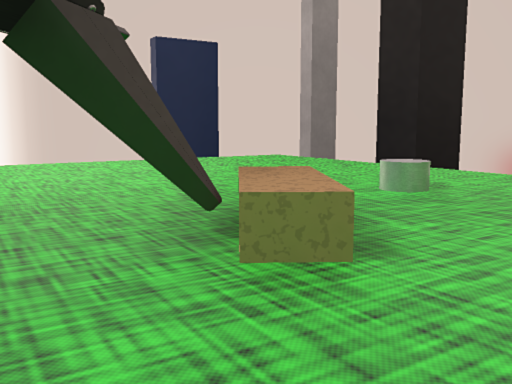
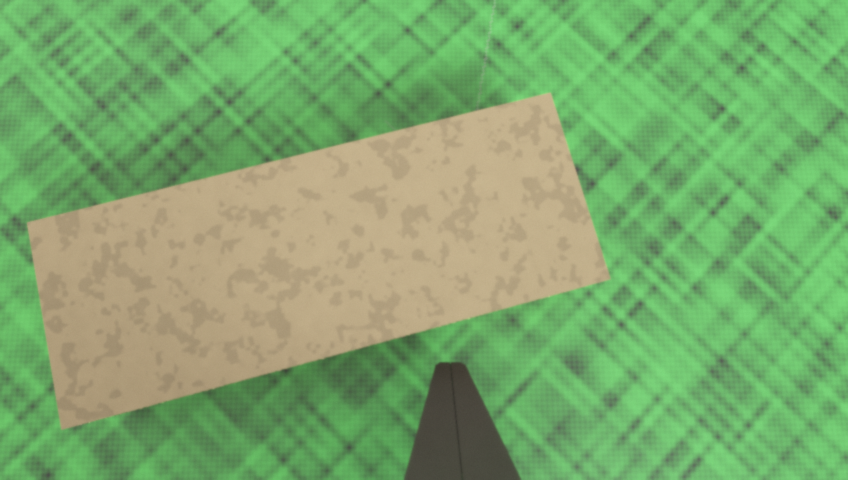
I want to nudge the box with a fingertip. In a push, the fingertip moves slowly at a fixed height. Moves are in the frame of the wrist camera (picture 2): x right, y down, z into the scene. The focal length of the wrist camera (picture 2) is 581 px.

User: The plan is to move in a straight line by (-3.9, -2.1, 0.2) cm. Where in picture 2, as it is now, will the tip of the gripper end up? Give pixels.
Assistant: (289, 284)

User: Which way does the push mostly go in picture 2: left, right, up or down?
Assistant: left

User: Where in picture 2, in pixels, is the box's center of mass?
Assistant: (329, 259)

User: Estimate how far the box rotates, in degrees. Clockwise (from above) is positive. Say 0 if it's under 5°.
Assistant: 13

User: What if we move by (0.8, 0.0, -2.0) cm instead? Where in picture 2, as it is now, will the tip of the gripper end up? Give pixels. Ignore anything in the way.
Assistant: (494, 393)
